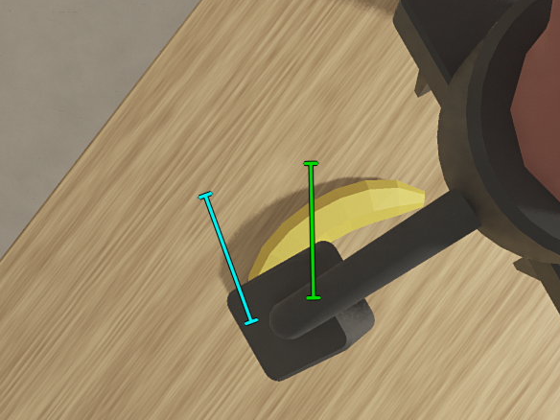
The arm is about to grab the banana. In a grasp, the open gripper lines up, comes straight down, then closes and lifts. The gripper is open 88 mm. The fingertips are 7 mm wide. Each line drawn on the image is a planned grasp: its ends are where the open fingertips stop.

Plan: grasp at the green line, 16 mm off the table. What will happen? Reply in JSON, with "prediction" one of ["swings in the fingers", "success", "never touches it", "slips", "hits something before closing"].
{"prediction": "slips"}
